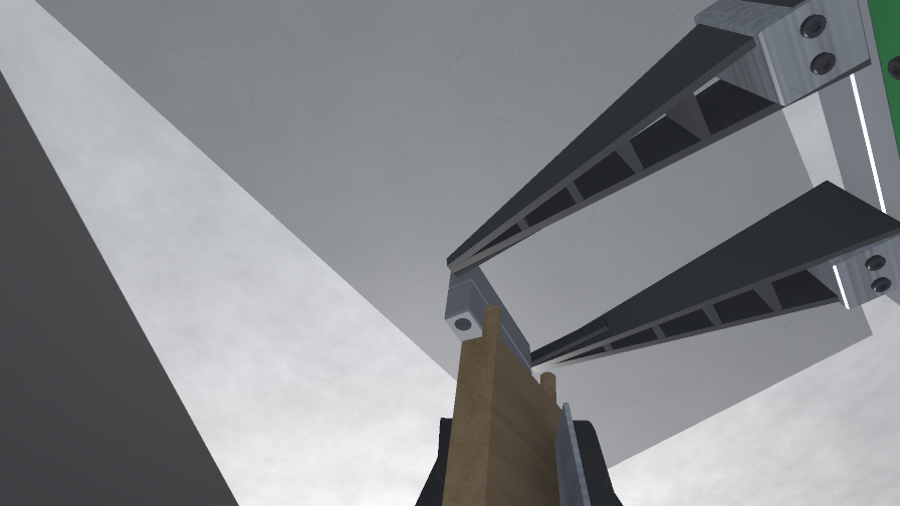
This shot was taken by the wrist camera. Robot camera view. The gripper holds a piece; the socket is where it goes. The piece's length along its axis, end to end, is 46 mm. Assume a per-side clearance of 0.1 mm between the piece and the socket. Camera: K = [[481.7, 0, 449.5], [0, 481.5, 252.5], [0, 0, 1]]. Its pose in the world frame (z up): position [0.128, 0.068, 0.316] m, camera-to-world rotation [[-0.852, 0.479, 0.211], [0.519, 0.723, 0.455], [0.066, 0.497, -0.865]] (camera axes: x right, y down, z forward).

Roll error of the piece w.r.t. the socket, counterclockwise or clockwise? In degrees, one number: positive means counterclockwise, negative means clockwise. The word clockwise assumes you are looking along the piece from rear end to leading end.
0
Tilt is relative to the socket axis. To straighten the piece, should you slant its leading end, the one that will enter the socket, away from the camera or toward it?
away
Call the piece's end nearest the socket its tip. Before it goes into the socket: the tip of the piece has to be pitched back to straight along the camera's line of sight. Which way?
Away from the lens
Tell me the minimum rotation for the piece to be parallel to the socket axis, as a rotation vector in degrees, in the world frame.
[9, -9, -2]
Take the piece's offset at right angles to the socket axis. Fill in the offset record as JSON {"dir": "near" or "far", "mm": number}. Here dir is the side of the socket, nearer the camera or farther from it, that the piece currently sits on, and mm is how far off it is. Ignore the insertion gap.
{"dir": "near", "mm": 11.1}
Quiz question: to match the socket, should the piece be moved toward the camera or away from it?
Away from it
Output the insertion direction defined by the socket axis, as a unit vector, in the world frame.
[-0.17, 0.01, -0.99]
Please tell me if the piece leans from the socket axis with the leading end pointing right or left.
Right
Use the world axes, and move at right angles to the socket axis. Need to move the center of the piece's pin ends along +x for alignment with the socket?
Yes
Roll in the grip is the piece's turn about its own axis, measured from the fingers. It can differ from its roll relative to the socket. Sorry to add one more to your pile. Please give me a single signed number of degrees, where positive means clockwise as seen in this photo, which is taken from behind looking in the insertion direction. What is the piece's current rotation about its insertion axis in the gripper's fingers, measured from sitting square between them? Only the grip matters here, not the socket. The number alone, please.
-31
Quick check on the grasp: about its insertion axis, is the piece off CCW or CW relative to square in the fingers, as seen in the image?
CCW
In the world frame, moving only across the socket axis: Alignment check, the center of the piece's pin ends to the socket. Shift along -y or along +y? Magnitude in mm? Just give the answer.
+y, 6.2 mm
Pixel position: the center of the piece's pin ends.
(522, 343)
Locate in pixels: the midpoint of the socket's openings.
(491, 364)
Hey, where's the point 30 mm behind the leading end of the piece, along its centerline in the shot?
(519, 467)
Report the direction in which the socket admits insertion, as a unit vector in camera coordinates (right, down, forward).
[0.08, -0.57, 0.82]
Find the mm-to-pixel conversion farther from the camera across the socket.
2.6
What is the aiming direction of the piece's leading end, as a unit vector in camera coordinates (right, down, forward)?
[0.12, -0.73, 0.67]
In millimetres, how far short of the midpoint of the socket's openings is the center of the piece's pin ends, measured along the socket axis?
3.4 mm
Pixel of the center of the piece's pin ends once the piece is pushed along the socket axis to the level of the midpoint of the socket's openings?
(522, 334)
